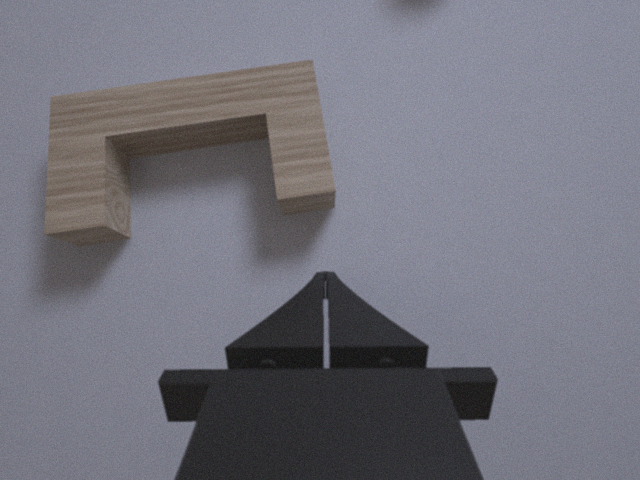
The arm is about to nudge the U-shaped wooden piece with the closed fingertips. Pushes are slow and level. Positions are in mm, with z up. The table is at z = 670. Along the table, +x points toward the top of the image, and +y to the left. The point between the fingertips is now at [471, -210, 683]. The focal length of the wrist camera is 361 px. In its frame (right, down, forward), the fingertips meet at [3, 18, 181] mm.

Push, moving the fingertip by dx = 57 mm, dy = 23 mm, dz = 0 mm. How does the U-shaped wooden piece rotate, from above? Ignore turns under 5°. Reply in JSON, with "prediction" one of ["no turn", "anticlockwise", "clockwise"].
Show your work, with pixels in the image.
The push goes from [325, 276] to [283, 172].
In the image, it goes mostly up.
The center of mass is at [194, 139].
The push's line passes right of the center of mass.
Pushing up, right of the center of mass, turns it counterclockwise.
Answer: {"prediction": "anticlockwise"}
